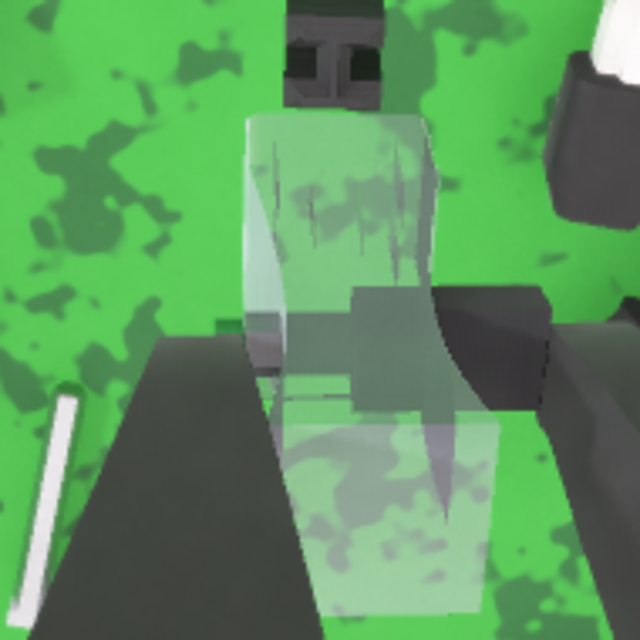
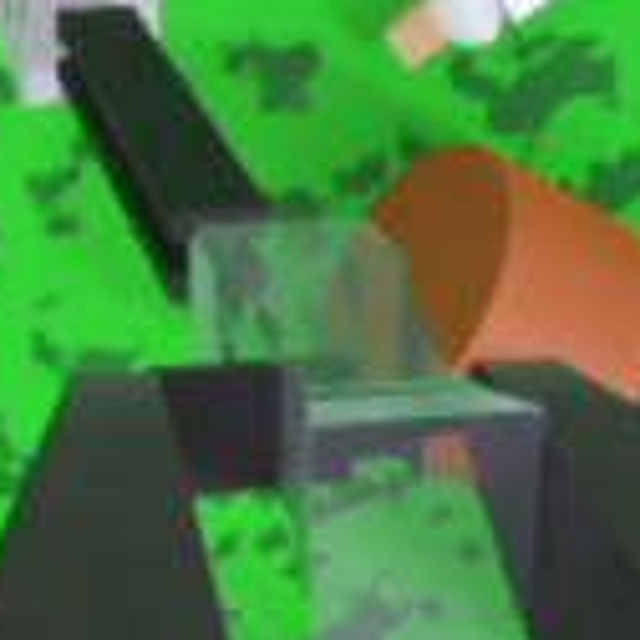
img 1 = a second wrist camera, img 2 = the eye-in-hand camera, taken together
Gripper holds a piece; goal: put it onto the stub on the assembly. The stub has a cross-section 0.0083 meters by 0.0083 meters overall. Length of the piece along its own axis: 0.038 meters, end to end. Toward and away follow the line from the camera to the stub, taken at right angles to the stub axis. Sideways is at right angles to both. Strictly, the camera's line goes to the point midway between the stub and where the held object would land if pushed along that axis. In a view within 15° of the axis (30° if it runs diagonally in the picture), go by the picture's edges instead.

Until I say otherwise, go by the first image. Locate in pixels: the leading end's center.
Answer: [332, 189]
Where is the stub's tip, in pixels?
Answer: [333, 71]
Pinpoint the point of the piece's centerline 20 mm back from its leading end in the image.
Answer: [352, 343]
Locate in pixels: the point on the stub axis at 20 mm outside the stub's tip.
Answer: [336, 168]
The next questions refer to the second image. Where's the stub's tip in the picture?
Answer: [225, 264]
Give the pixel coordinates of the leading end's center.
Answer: [279, 304]
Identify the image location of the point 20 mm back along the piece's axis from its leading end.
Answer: [346, 410]
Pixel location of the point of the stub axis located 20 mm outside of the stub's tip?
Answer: [293, 379]
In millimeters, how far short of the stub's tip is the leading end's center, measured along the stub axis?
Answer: 15.4 mm
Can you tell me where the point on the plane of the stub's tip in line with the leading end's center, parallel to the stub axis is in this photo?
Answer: [228, 222]
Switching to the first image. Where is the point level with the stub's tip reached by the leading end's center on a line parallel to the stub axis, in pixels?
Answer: [331, 113]
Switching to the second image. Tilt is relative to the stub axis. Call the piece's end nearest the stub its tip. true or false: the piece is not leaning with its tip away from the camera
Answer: false
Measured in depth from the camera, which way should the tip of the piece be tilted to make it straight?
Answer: Toward the camera
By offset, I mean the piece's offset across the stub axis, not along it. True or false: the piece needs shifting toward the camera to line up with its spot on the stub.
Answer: False
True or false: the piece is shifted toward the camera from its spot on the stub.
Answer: True
